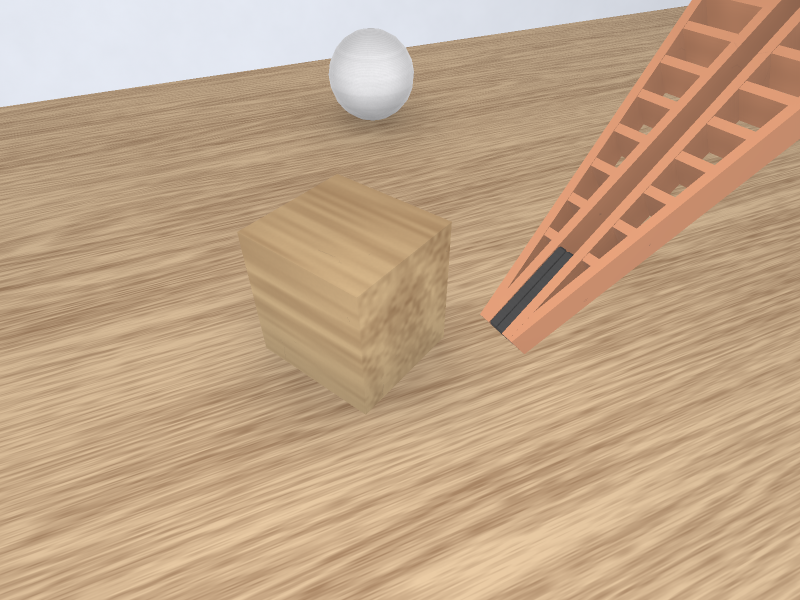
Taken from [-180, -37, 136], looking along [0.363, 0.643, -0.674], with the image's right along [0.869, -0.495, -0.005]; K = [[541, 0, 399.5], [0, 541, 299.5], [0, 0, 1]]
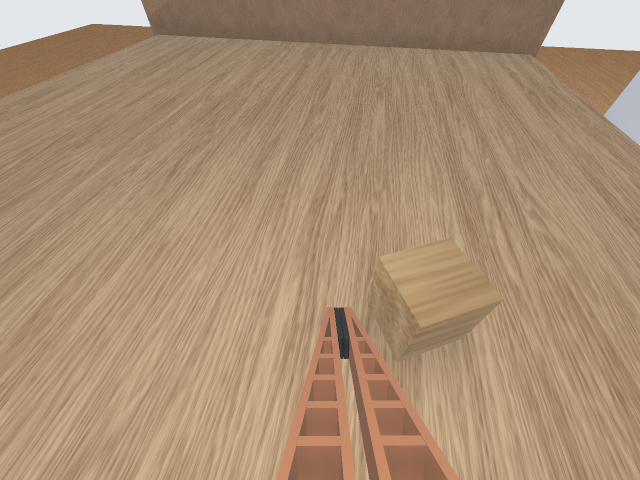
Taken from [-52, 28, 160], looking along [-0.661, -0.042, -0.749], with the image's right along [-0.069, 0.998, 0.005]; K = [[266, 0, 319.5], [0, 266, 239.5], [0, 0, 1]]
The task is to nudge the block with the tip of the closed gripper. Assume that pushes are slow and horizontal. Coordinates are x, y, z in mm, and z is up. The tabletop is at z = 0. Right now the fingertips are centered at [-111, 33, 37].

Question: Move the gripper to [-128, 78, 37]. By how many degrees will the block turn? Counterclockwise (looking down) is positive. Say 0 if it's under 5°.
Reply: 0
